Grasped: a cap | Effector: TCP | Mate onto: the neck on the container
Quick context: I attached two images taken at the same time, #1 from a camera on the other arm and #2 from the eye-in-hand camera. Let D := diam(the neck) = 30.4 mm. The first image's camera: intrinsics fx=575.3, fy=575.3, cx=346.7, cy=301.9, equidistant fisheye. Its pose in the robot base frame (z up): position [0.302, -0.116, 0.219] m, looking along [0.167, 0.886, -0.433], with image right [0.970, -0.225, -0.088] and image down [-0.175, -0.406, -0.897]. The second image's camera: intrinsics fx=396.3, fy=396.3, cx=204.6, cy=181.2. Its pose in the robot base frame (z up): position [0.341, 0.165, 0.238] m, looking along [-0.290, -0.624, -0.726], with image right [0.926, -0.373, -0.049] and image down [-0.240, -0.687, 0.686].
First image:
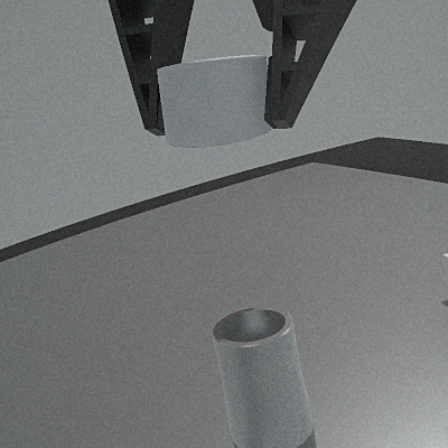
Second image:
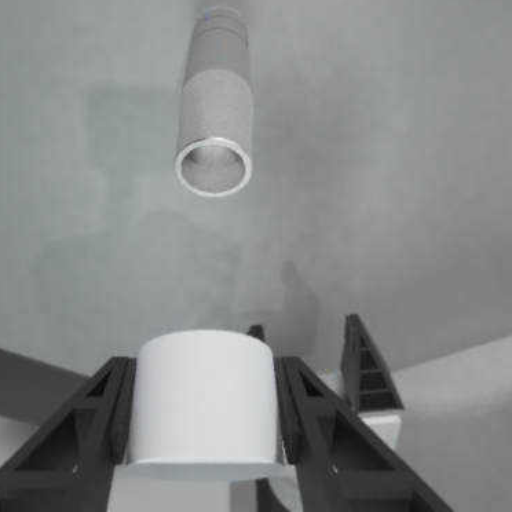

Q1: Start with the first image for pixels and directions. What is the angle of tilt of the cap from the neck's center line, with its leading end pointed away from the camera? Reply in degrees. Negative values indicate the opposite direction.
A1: +4
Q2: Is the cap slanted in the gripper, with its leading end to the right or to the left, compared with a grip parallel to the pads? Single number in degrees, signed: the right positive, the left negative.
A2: 0
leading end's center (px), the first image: (219, 134)
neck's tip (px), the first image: (252, 325)
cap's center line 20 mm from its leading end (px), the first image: (212, 73)
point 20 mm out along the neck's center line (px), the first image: (243, 274)
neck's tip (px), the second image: (213, 170)
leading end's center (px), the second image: (205, 357)
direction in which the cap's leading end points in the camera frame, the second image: [0.00, -0.72, 0.69]
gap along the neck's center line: 70.1 mm
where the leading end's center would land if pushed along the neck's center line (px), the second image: (213, 174)
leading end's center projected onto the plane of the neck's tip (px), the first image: (251, 328)
